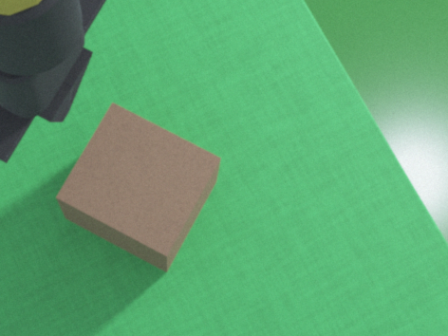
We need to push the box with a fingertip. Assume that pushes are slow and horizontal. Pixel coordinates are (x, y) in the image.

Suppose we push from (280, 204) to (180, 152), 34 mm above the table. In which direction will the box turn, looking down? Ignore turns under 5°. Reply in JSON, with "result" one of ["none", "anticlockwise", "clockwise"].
{"result": "anticlockwise"}
